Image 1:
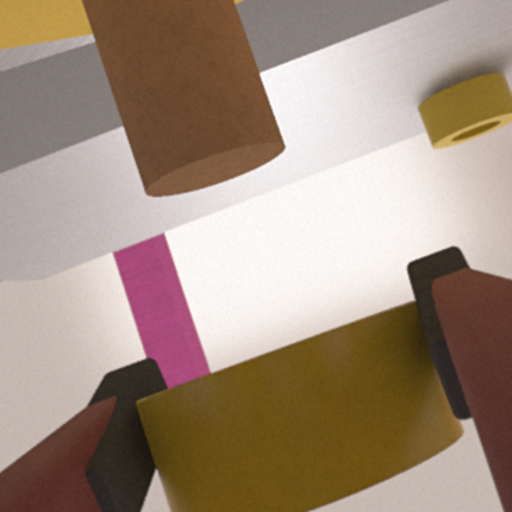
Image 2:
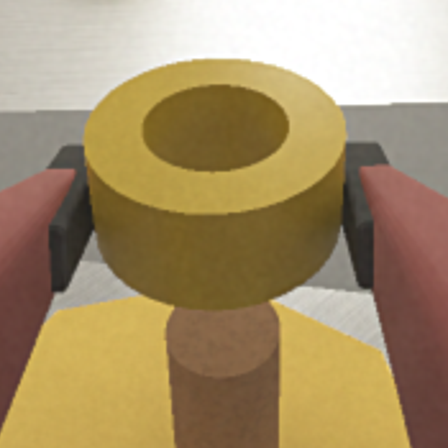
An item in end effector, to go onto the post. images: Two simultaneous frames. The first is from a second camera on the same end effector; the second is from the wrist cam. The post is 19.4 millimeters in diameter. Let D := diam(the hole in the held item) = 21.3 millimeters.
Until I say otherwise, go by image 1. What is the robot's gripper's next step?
It's lined up and straight, so guide it straight on.
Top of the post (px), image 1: (216, 170)
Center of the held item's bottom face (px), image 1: (278, 349)
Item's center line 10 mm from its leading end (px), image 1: (304, 425)
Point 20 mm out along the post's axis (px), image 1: (265, 314)
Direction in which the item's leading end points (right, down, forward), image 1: [-0.34, -0.93, 0.15]
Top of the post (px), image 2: (223, 328)
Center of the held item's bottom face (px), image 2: (219, 216)
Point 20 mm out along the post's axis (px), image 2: (219, 239)
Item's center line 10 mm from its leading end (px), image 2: (217, 165)
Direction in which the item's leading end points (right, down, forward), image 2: [0.00, 0.87, 0.49]
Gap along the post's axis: 25 mm
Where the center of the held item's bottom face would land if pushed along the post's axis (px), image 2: (223, 327)
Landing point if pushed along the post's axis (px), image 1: (216, 170)
